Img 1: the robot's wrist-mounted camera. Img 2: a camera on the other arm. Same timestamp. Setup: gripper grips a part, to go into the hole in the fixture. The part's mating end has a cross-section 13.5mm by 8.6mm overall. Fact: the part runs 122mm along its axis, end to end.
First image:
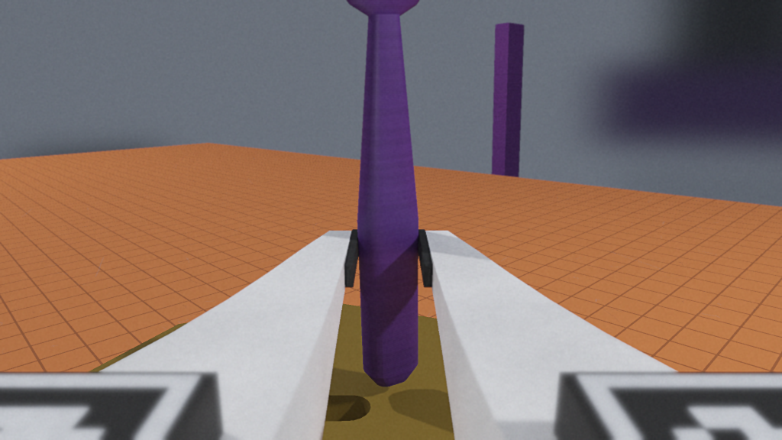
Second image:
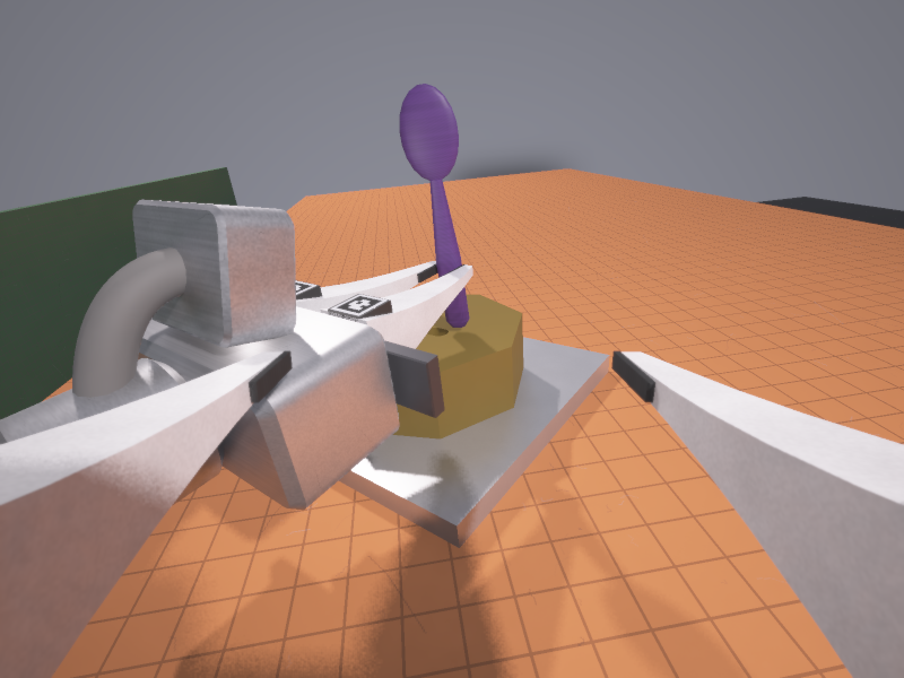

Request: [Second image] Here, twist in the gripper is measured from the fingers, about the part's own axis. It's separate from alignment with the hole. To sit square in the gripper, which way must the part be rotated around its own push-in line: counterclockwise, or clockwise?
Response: It must be rotated clockwise, by 25 degrees.
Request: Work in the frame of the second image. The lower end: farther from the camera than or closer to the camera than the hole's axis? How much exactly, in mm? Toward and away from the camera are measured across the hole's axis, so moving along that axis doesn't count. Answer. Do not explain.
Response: closer, 3.3 mm
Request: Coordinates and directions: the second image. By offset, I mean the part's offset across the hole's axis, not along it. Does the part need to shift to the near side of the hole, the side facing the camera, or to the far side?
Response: far
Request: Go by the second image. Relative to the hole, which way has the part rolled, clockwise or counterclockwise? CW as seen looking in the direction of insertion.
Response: counterclockwise
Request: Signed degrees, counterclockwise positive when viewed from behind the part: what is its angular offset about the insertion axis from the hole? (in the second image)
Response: +26
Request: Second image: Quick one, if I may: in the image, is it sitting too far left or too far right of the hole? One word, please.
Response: right
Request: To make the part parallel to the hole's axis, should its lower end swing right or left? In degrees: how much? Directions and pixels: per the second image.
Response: left, 4 degrees
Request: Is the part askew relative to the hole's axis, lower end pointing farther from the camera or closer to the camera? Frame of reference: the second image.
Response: farther
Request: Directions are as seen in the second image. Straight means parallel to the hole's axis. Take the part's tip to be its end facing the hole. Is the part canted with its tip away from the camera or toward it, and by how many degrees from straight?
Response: Tip away from the camera, 5°
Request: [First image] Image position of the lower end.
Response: (391, 378)
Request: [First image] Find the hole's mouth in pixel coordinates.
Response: (338, 407)
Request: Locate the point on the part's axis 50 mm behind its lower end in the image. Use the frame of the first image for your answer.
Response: (387, 174)
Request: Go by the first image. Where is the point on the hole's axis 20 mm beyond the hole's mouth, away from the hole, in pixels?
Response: (334, 327)
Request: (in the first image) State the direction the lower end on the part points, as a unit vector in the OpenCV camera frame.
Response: [0.02, 0.94, 0.33]
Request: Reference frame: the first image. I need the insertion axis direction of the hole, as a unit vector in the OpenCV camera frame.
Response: [0.02, 0.97, 0.23]
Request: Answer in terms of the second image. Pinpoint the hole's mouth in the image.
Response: (436, 331)
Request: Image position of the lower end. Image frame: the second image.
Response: (458, 325)
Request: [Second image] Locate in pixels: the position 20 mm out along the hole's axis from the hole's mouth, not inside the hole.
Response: (432, 299)
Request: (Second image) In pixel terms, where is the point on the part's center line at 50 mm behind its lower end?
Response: (445, 240)
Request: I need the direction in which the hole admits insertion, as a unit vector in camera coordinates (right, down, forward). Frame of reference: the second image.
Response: [0.09, 0.91, 0.41]
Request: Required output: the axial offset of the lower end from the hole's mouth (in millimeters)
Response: 3.9 mm
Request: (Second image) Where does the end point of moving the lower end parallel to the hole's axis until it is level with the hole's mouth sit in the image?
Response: (459, 331)
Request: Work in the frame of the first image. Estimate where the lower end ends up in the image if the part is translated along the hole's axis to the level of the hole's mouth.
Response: (391, 392)
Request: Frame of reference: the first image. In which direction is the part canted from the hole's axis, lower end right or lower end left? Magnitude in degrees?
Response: 0 degrees
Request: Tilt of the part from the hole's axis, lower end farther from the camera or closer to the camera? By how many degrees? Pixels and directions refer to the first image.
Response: farther, 6 degrees
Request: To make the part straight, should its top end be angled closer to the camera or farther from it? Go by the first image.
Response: It should be angled farther from the camera.
